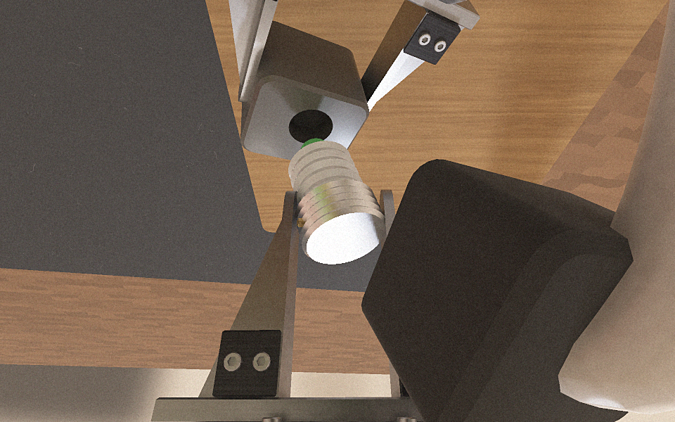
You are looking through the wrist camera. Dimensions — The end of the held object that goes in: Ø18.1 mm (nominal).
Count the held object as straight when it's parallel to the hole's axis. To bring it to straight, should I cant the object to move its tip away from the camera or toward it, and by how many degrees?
Tip toward the camera, 5°
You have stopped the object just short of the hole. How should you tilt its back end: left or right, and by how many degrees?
Left, 8°
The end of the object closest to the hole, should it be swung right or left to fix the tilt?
It should be swung right.
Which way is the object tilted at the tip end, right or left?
Left
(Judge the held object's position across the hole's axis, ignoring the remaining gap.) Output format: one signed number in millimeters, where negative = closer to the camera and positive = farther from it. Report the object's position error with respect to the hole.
2.0
